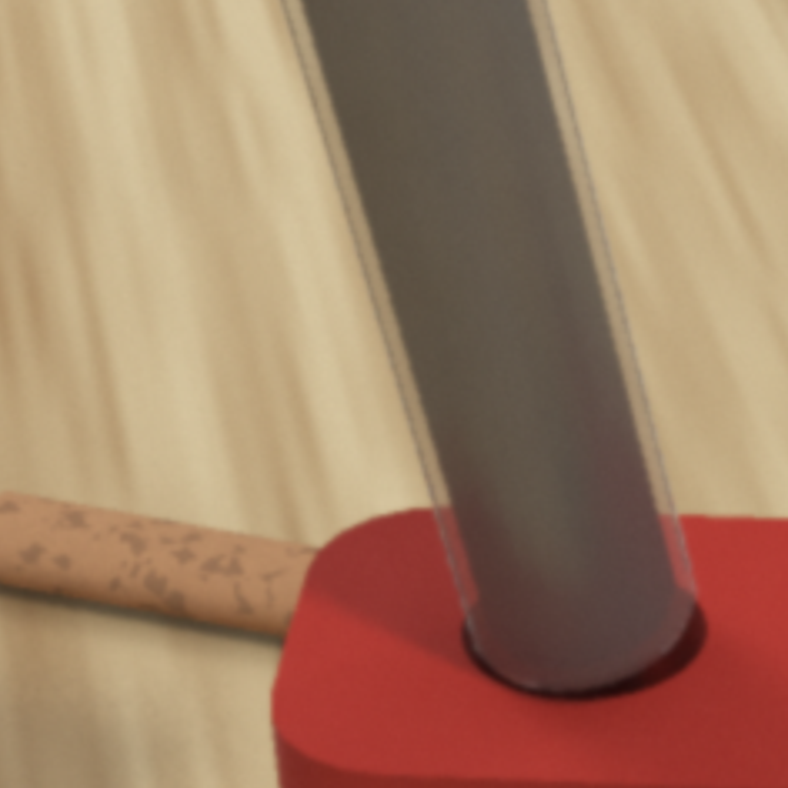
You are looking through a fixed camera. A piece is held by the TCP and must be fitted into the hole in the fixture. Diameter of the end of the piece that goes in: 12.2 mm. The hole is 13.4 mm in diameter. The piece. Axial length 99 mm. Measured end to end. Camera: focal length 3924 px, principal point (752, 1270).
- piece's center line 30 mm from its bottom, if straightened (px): (565, 102)
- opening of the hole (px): (584, 630)
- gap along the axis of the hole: 0.12 cm
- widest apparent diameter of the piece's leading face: 203 px
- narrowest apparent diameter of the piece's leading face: 116 px
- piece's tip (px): (588, 626)
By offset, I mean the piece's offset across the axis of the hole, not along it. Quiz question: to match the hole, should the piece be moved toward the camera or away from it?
Away from it
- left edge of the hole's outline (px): (461, 634)
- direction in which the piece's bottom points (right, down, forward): [0.19, 0.69, 0.69]
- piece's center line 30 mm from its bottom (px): (449, 125)
